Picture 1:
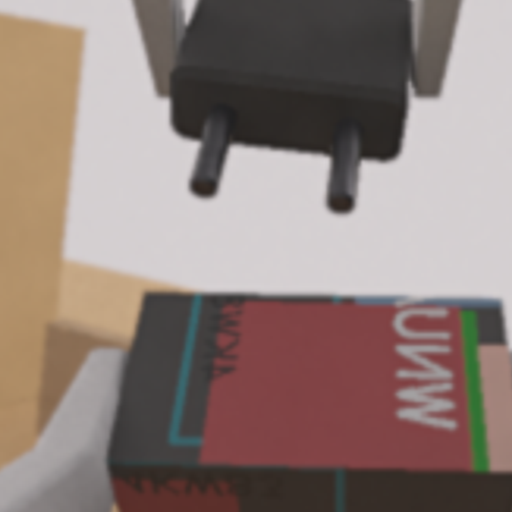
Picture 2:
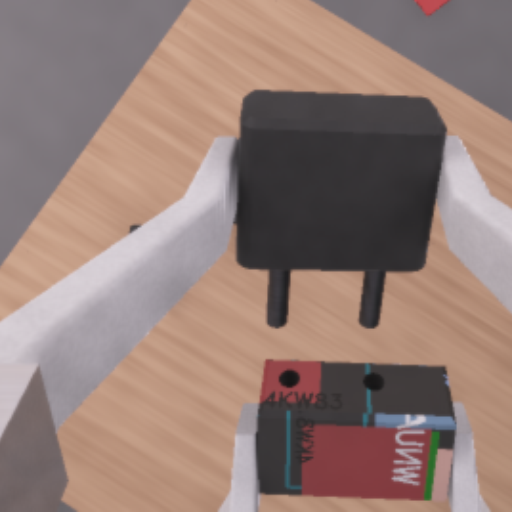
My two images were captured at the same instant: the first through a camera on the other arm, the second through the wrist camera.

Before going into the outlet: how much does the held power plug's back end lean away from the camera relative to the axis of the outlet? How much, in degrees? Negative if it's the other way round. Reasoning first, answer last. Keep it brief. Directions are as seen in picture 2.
If it were straight, the held power plug would be seen about 46° from end-on
It's seen about 46° from end-on
Its back end leans 46 - 46 = 0°
Answer: 0
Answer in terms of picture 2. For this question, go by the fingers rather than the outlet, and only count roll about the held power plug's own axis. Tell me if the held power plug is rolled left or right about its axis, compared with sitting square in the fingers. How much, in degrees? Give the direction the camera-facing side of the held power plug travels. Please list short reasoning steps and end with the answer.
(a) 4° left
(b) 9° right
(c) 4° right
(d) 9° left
Across its tip, its midline runs from (266, 321) to (378, 322)
Square in the fingers, that would run from (266, 318) to (379, 326)
So it's rolled about 4° right
Answer: c
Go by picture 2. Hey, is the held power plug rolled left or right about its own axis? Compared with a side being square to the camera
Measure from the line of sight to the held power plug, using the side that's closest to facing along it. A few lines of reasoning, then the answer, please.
Across its tip, its midline runs from (266, 321) to (378, 322)
Square to the camera, that would run from (267, 316) to (379, 328)
So it's rolled about 8° right
Answer: Right
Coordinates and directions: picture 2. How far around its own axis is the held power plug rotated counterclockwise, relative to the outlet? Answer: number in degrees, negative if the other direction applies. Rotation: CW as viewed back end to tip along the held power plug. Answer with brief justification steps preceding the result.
Across its tip, its midline runs from (266, 321) to (378, 322)
Matched to the outlet, that would run from (266, 318) to (379, 326)
So it's rolled about 5° counterclockwise
Answer: +5
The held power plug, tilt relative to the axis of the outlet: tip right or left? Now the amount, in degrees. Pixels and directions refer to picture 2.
Left, 3°
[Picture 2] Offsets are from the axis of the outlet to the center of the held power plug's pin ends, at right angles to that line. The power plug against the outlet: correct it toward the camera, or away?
away
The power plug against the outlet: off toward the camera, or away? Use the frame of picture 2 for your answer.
toward the camera
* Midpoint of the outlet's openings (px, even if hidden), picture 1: (278, 337)
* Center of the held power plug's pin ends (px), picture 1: (271, 198)
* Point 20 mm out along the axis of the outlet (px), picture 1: (288, 229)
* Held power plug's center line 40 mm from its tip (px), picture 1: (301, 41)
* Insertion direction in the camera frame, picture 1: [-0.04, 0.67, -0.74]
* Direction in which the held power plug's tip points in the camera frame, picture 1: [-0.09, 0.66, -0.74]
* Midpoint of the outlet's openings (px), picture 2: (331, 380)
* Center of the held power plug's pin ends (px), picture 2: (323, 322)
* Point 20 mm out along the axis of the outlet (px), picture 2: (334, 310)
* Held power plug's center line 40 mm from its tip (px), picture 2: (339, 152)
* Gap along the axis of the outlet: 21.2 mm
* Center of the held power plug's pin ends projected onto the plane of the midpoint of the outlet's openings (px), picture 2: (320, 397)
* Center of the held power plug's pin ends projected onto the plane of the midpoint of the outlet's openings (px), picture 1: (258, 311)
